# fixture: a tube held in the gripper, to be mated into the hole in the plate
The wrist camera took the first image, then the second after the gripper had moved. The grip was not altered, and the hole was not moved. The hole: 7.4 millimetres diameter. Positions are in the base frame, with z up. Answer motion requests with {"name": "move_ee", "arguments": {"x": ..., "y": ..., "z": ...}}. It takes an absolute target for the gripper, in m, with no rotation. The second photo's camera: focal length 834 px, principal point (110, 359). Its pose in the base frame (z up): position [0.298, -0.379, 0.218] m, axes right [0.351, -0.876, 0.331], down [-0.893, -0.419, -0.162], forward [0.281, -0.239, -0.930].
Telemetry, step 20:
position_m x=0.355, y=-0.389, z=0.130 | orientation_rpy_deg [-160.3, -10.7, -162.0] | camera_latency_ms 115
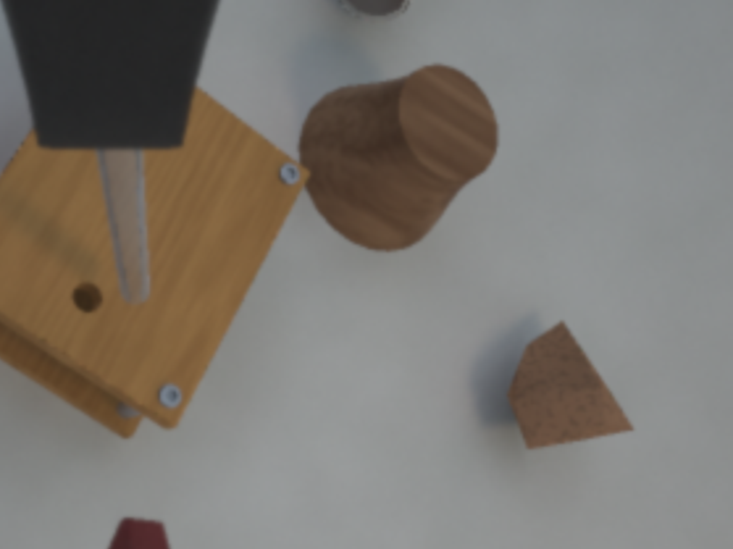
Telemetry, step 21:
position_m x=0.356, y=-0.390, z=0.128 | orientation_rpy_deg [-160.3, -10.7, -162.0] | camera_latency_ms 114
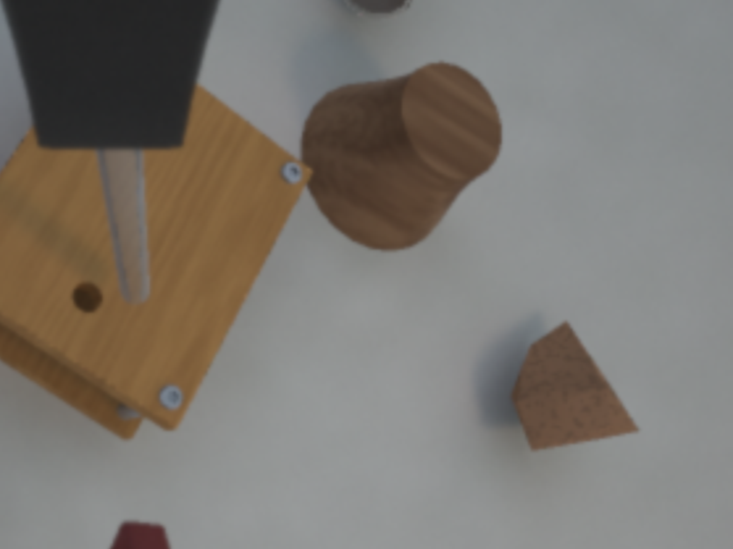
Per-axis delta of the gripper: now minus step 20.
x=0.001, y=-0.001, z=-0.002
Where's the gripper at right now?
x=0.356, y=-0.390, z=0.128
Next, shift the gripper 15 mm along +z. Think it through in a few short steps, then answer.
Now at x=0.356, y=-0.390, z=0.128
Move by x=0.000, y=0.000, z=0.015
x: 0.356 + 0.000 = 0.356
y: -0.390 + 0.000 = -0.390
z: 0.128 + 0.015 = 0.143
Final answer: {"name": "move_ee", "arguments": {"x": 0.356, "y": -0.390, "z": 0.143}}
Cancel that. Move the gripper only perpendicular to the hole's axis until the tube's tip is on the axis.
{"name": "move_ee", "arguments": {"x": 0.353, "y": -0.382, "z": 0.128}}
